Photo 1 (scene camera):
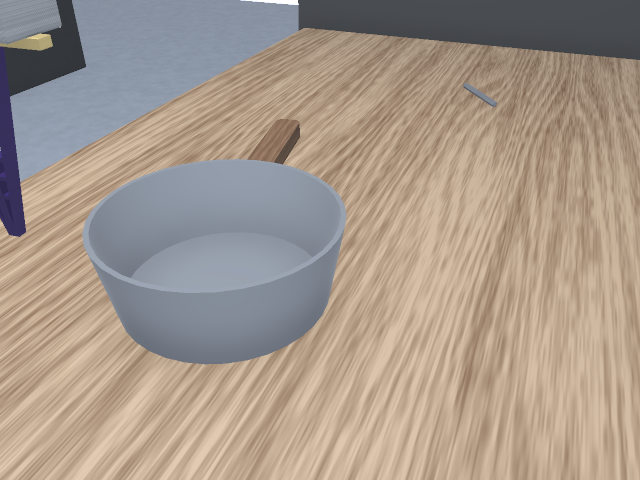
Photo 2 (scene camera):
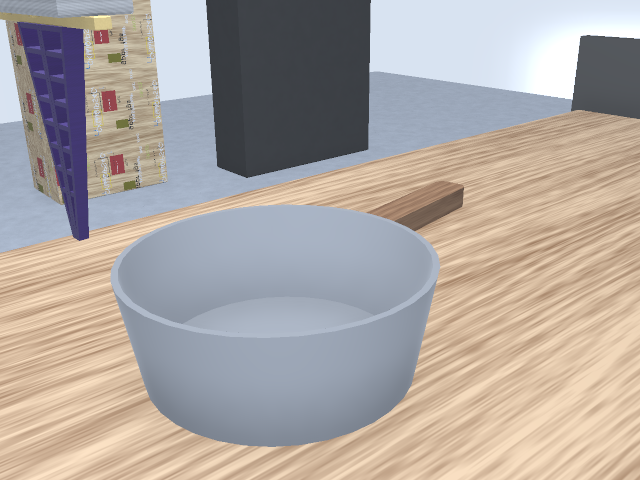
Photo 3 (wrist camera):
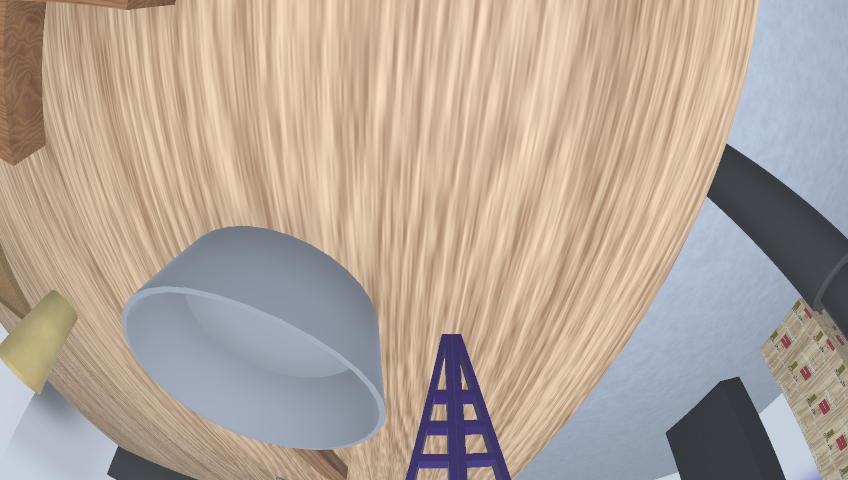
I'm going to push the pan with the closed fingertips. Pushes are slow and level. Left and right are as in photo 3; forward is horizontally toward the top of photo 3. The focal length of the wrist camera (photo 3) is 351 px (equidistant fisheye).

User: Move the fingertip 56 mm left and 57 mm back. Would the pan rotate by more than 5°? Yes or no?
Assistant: Yes

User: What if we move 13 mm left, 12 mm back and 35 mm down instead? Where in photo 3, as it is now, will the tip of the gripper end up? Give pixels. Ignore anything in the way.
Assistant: (421, 299)

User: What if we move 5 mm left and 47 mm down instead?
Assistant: (437, 267)

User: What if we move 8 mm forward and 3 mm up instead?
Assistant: (452, 331)
